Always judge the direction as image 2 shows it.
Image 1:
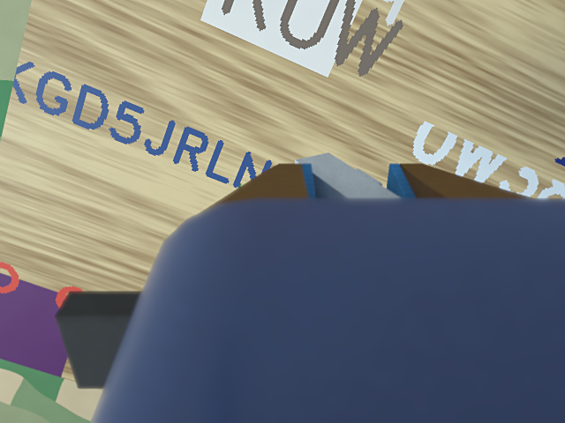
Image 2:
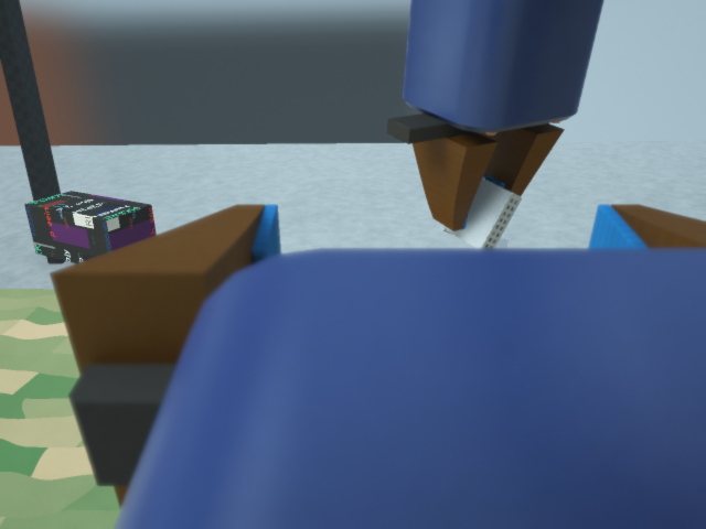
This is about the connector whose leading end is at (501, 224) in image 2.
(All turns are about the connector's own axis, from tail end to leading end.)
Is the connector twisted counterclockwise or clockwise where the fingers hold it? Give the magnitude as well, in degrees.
Clockwise, 28°
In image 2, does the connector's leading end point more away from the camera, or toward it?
Toward
